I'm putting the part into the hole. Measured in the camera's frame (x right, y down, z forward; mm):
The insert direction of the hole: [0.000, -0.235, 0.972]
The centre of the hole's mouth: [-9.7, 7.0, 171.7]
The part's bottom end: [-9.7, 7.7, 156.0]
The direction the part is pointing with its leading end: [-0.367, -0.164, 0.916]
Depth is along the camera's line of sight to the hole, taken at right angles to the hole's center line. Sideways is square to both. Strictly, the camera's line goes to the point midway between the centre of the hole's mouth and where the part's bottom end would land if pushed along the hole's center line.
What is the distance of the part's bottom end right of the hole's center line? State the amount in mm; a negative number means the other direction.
-0.7

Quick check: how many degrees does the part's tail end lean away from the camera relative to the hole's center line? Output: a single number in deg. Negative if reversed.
-8

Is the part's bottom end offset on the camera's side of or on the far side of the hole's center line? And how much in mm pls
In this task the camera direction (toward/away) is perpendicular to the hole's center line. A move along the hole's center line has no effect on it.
3.0 mm to the camera's side

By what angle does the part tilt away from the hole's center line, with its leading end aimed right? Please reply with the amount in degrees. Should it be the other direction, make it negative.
-20
